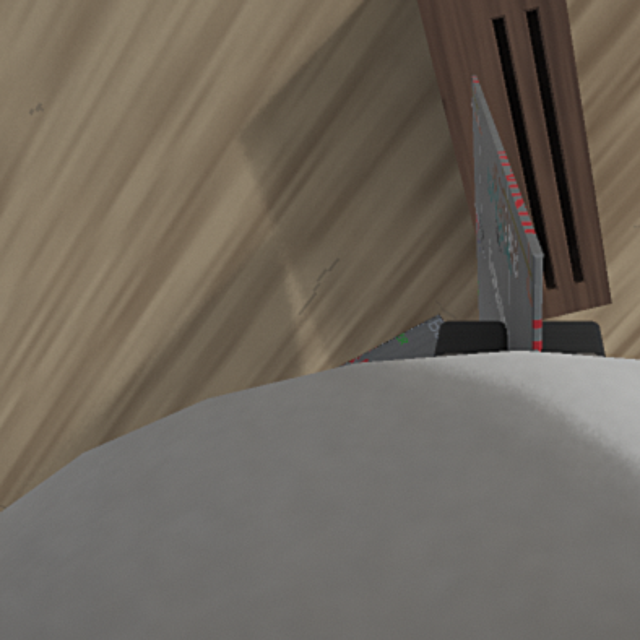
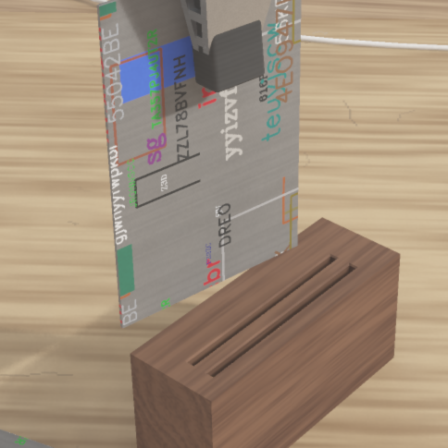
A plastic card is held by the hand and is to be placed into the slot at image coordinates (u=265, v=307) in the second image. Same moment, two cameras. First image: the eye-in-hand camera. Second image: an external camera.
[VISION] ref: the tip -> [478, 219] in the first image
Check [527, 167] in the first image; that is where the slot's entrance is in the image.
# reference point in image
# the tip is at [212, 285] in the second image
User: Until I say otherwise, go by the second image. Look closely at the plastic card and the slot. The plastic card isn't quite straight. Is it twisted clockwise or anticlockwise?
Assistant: clockwise

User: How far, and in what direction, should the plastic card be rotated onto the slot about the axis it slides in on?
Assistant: 11.6 degrees counterclockwise

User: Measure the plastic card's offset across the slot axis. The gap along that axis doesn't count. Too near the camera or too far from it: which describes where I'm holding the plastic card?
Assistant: Too far from it.

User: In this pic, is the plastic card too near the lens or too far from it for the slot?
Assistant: Too far
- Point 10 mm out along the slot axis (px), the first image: [533, 182]
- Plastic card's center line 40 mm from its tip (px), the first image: [495, 306]
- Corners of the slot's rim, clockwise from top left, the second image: [187, 360], [329, 255], [335, 258], [194, 364]
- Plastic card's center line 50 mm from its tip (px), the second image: [207, 113]
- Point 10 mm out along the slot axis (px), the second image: [265, 275]
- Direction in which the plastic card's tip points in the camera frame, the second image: [0.00, 0.83, 0.56]
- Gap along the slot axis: 4.7 mm
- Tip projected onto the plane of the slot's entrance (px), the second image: [212, 299]
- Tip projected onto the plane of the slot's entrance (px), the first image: [476, 211]
